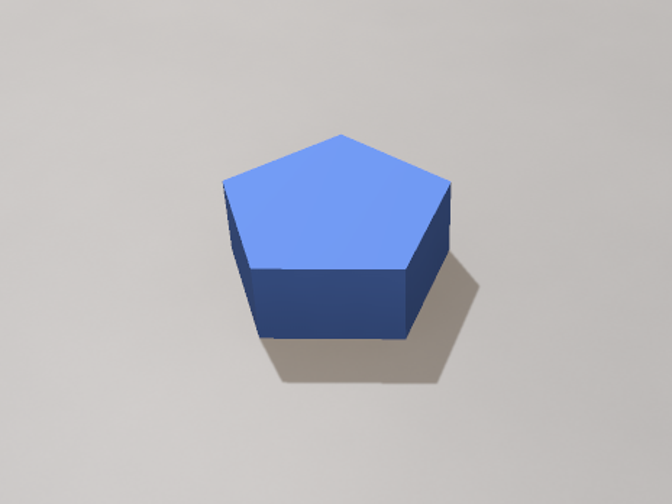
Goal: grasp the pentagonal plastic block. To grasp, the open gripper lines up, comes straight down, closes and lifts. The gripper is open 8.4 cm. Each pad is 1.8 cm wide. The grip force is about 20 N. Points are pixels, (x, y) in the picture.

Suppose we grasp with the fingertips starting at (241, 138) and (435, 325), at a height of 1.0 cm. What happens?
It's held firmly, and lifts cleanly.
